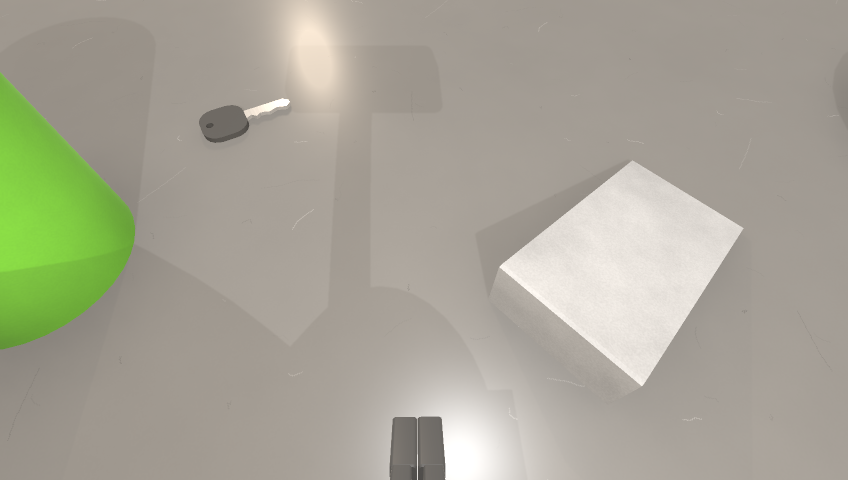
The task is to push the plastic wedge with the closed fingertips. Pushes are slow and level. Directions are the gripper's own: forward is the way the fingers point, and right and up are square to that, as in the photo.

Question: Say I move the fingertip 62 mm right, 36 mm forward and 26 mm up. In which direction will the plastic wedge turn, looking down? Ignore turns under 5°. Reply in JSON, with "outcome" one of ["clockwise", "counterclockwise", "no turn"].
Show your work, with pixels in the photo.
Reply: The push goes from (417, 427) to (577, 299).
In the photo, it goes mostly right.
The center of mass is at (610, 274). Projected to the push's height, it's at (615, 267).
The push's line passes through the center of mass.
Pushing right, through the center of mass, slides it with almost no turn.
Answer: {"outcome": "no turn"}
